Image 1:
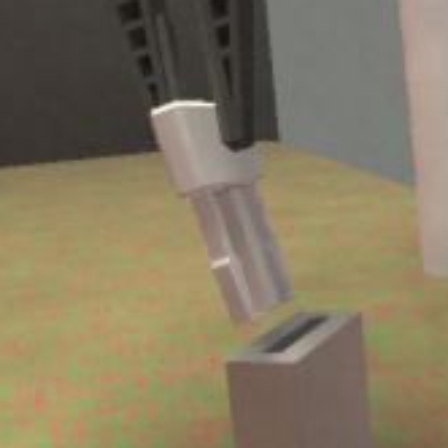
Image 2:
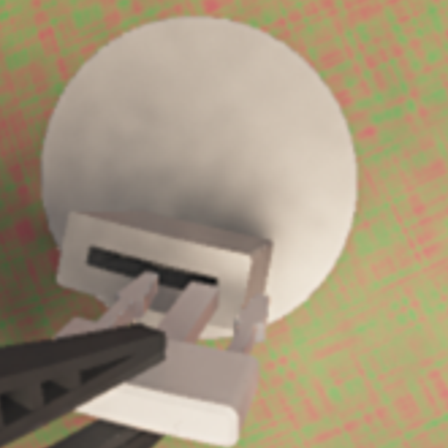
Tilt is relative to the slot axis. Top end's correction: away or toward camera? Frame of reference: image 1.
toward
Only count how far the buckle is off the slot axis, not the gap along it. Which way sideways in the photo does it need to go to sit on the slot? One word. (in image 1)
right
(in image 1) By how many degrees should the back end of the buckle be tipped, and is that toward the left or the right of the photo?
13°, toward the right.
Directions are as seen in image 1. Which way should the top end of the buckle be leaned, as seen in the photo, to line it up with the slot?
Right
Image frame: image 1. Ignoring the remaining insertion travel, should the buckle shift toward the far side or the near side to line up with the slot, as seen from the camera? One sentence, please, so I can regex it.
It should shift toward the far side.
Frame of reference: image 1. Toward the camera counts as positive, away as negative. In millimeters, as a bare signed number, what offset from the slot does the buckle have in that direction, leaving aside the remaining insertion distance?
12.5
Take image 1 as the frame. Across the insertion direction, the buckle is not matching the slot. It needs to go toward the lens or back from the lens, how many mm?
Back from the lens, 12.5 mm.
